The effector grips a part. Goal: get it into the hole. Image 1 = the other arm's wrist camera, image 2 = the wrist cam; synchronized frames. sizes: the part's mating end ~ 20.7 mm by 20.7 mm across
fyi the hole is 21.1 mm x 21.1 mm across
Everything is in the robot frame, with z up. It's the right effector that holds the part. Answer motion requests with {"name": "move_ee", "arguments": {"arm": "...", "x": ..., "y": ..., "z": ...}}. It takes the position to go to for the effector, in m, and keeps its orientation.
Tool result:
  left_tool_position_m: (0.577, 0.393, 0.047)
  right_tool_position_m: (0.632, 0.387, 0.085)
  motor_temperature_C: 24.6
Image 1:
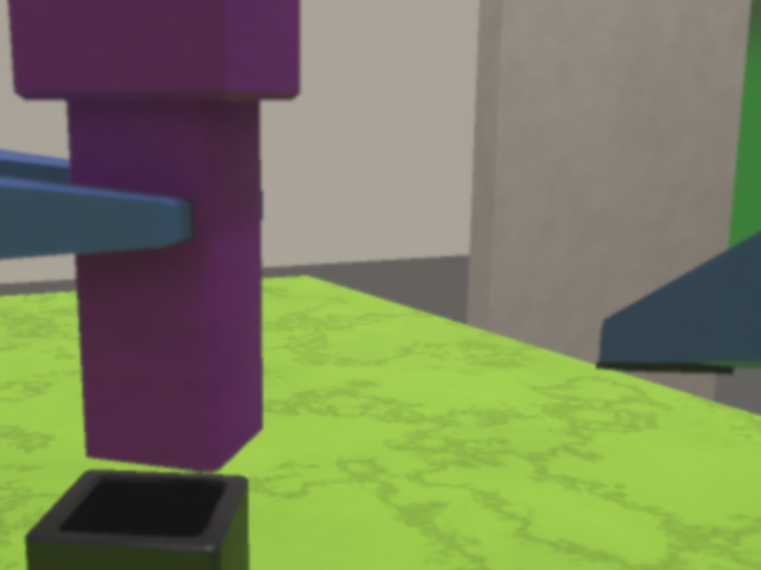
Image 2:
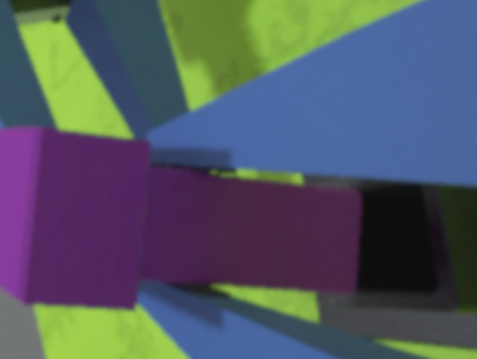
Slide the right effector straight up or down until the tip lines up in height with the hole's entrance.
{"name": "move_ee", "arguments": {"arm": "right", "x": 0.632, "y": 0.387, "z": 0.075}}
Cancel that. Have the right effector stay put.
{"name": "move_ee", "arguments": {"arm": "right", "x": 0.632, "y": 0.387, "z": 0.085}}
